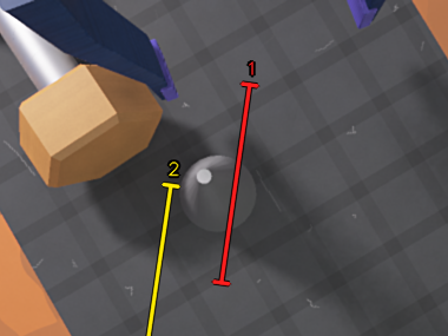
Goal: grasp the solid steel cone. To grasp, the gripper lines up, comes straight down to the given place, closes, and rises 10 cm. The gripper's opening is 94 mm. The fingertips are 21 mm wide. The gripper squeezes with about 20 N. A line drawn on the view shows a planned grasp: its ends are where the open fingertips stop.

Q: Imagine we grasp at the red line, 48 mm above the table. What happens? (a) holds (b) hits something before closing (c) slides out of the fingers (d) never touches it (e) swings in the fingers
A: a
